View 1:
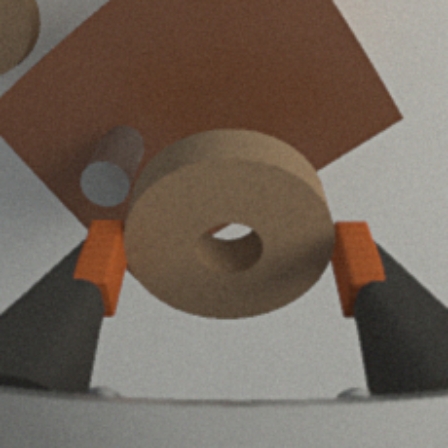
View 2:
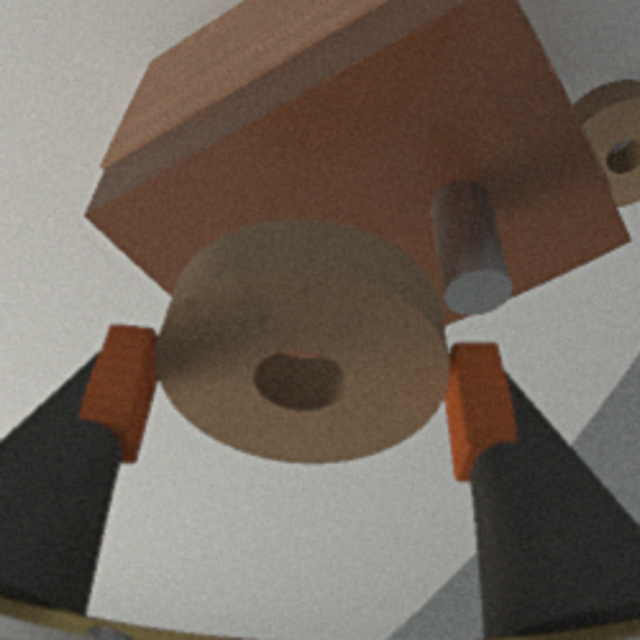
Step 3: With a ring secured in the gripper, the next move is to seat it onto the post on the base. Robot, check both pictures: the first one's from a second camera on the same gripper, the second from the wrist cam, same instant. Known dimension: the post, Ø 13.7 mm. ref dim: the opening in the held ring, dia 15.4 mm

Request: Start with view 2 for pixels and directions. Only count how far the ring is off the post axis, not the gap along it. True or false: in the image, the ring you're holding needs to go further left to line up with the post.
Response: False
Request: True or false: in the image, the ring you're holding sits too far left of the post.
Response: True
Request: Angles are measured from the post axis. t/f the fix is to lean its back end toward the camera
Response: false
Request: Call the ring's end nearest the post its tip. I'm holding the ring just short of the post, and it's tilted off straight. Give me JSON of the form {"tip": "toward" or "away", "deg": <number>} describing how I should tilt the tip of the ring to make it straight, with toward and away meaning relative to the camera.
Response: {"tip": "toward", "deg": 7}
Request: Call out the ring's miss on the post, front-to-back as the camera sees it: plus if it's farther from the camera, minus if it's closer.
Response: -8.1 mm
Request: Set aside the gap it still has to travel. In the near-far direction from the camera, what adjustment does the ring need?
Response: Move it farther from the camera.
